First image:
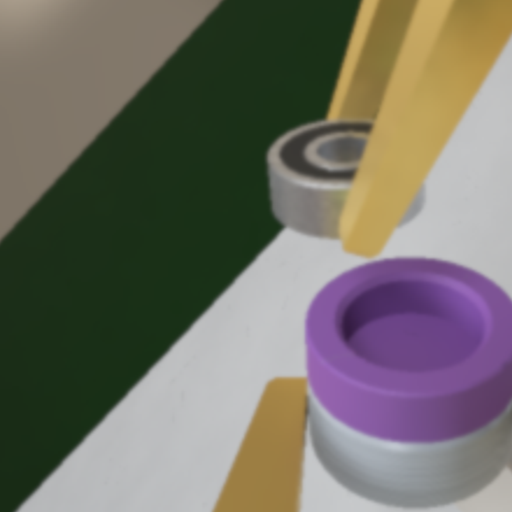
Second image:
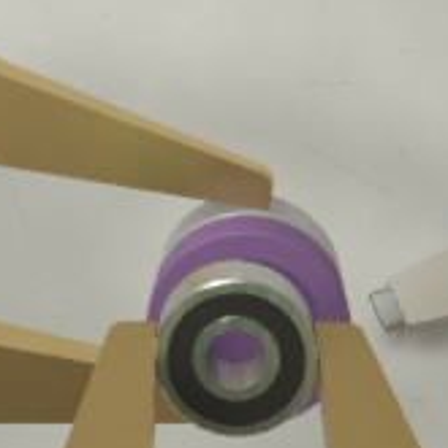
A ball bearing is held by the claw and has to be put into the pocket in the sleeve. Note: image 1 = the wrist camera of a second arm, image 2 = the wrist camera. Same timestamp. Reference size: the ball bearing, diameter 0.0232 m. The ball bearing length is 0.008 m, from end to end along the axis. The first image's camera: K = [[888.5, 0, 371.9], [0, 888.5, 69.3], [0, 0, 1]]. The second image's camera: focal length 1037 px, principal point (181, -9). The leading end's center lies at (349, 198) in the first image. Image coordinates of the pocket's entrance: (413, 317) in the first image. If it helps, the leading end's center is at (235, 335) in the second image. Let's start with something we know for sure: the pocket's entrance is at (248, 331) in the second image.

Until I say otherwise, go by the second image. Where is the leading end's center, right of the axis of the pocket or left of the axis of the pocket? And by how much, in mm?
2.0 mm left
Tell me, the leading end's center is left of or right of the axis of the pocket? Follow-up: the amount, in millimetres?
2.0 mm left
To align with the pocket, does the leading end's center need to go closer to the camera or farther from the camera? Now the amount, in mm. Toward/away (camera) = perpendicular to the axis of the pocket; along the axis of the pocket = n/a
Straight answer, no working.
10.3 mm farther
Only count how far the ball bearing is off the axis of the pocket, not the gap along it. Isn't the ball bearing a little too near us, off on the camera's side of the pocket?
Yes
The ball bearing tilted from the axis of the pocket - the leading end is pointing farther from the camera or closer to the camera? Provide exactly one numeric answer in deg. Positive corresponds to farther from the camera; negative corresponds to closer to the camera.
1.9
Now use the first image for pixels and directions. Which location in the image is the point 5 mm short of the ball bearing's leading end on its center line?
(347, 169)
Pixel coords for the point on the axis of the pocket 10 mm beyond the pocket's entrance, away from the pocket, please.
(413, 266)
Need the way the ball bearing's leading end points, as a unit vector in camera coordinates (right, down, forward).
[0.04, 0.93, 0.35]
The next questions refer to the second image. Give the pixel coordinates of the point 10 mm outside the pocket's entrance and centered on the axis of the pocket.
(247, 357)
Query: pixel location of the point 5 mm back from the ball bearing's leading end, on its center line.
(236, 349)
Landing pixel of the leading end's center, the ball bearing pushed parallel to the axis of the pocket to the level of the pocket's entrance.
(238, 273)
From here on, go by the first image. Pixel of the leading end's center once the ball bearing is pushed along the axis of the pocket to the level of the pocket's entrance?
(351, 330)
